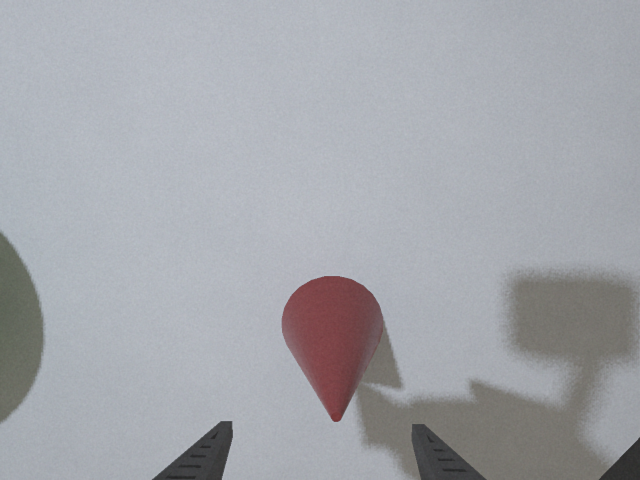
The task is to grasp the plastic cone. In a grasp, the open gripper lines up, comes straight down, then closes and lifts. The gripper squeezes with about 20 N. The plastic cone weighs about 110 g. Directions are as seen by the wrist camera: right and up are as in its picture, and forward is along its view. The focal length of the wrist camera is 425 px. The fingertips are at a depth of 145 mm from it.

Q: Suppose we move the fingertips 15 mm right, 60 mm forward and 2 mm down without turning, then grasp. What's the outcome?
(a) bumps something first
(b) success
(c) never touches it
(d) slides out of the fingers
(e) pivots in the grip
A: b
